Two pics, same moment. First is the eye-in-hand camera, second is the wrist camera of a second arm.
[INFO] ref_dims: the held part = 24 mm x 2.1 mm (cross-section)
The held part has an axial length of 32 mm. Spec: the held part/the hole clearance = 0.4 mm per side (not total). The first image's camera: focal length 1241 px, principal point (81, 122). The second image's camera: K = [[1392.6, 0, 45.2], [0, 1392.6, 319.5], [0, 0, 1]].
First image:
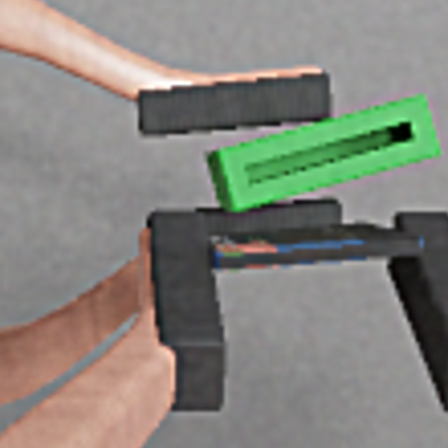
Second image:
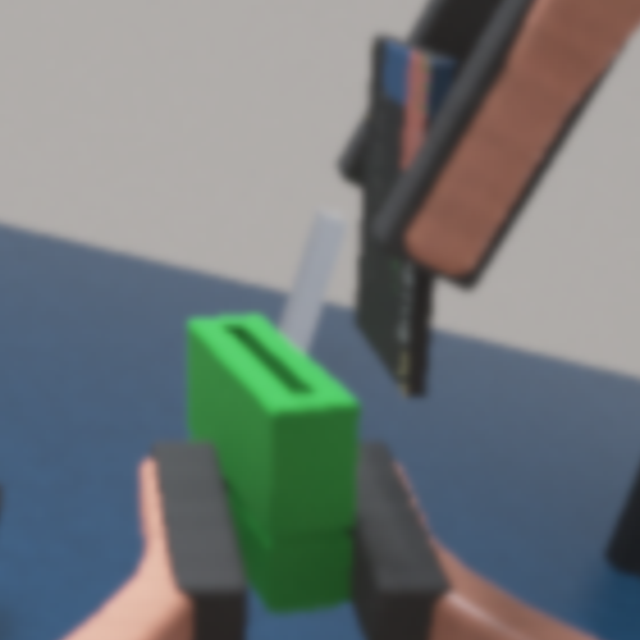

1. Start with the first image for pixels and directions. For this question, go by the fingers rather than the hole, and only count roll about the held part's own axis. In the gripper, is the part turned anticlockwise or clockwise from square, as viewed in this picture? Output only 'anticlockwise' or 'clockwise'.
anticlockwise

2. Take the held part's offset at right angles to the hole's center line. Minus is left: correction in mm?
7 mm

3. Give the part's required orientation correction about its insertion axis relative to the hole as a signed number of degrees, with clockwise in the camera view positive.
-11°

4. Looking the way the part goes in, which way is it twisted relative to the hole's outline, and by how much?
Clockwise, 11°

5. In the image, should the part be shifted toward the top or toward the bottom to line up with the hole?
Toward the top
